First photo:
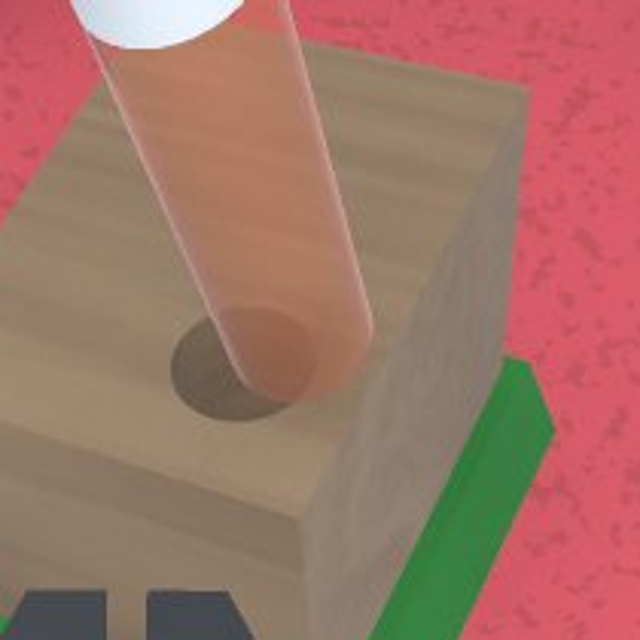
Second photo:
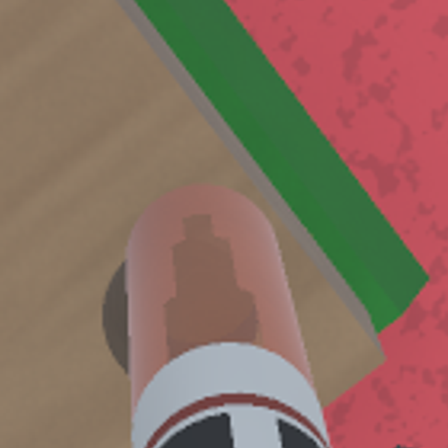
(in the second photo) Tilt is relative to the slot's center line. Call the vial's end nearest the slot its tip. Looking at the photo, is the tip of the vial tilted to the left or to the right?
To the left.

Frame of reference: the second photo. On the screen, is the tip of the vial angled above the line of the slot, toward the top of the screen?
Yes

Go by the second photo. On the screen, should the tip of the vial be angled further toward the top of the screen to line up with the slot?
No

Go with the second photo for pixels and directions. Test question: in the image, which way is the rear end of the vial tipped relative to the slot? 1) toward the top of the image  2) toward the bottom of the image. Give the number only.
2

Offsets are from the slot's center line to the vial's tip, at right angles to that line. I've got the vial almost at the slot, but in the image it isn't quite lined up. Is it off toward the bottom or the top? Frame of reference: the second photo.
top

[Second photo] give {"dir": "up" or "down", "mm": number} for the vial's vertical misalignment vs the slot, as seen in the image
{"dir": "up", "mm": 5.7}

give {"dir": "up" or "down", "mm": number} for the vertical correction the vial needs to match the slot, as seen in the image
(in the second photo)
{"dir": "down", "mm": 5.7}

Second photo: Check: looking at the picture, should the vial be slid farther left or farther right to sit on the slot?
Farther left
